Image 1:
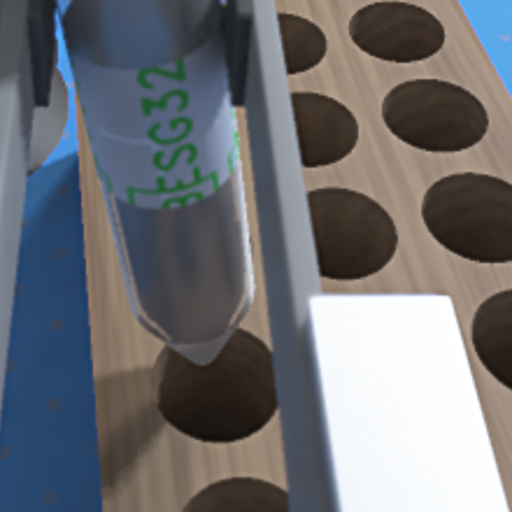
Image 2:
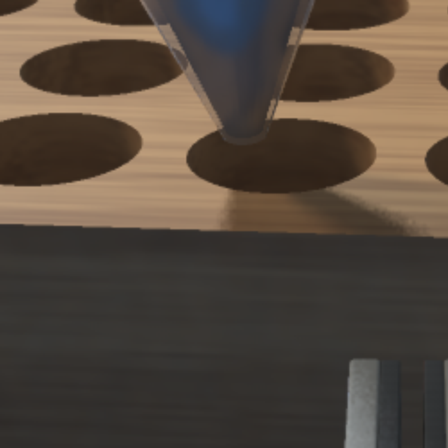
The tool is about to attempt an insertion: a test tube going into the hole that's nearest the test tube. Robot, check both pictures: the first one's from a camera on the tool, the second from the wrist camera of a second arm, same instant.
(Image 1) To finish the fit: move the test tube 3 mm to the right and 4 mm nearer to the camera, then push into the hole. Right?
Not yet. Tilt the test tube's top 5° to the right, pivoting on its tip. Then make that move, and guide it straight in.
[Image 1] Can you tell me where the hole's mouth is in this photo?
(216, 380)
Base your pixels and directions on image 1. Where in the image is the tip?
(202, 351)
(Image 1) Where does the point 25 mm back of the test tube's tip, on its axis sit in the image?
(189, 279)
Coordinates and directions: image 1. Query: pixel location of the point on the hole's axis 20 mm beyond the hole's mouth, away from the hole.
(216, 325)
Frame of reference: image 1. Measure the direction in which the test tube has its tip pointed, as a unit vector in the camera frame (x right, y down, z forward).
[0.14, 0.76, 0.63]
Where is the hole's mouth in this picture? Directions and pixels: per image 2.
(281, 154)
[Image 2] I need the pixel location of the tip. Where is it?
(244, 134)
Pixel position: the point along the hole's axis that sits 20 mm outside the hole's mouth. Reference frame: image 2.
(274, 14)
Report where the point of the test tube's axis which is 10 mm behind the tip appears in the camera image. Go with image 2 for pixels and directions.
(237, 67)
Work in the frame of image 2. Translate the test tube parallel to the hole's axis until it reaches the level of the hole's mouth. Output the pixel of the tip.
(246, 159)
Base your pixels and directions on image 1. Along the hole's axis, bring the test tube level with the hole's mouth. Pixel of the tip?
(202, 361)
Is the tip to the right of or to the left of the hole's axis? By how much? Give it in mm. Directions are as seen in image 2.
left, 5 mm
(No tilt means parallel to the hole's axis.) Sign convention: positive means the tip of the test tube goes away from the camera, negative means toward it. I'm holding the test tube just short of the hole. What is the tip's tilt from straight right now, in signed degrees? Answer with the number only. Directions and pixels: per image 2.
5
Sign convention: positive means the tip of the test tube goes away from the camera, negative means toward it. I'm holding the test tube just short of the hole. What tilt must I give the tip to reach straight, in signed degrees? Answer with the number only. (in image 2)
-5
